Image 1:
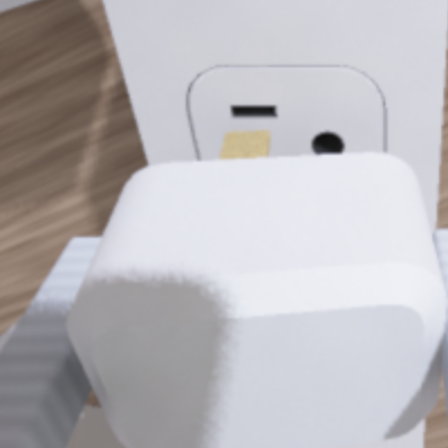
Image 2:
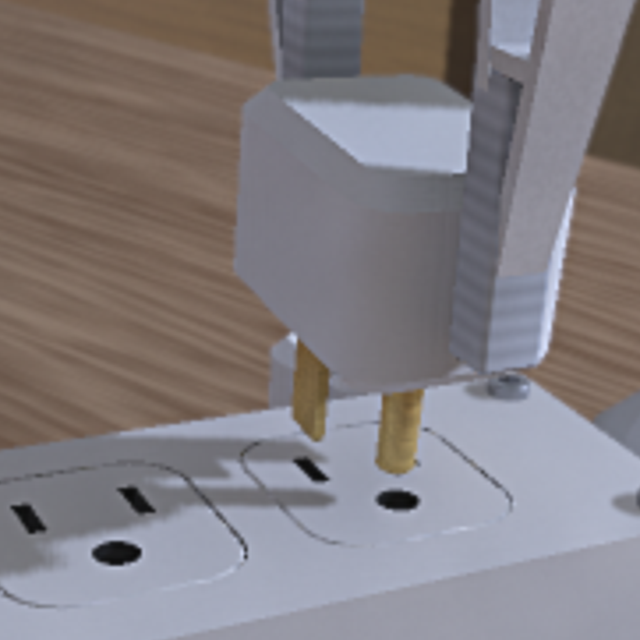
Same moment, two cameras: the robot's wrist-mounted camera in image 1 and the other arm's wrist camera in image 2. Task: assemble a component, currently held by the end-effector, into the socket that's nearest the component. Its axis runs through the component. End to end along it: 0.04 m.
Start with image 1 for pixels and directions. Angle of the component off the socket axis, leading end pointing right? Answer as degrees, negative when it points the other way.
-4

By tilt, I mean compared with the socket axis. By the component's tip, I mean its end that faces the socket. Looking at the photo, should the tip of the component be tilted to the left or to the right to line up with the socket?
To the right.

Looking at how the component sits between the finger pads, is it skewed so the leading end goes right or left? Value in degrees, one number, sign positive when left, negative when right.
4

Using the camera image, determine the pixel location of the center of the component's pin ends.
(288, 167)

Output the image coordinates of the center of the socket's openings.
(291, 146)

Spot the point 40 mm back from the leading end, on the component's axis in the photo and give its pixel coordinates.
(273, 387)

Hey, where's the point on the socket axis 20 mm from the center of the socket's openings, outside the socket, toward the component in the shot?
(275, 224)

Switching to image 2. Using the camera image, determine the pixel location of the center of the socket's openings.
(375, 479)

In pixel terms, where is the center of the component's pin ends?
(372, 443)

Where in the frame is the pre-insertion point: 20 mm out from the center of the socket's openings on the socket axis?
(386, 328)

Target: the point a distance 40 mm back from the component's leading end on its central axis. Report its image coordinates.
(407, 125)

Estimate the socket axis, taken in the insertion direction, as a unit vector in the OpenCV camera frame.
[-0.10, 0.88, 0.47]

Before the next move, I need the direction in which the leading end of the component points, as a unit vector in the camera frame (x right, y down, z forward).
[-0.14, 0.84, 0.53]

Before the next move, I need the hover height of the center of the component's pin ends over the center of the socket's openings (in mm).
5.1 mm

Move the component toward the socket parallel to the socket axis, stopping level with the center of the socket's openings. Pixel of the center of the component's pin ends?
(369, 480)

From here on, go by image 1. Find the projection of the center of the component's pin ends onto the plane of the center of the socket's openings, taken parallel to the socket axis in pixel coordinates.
(291, 150)

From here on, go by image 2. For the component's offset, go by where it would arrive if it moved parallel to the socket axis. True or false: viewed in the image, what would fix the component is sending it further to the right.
True

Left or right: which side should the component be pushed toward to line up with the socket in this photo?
right
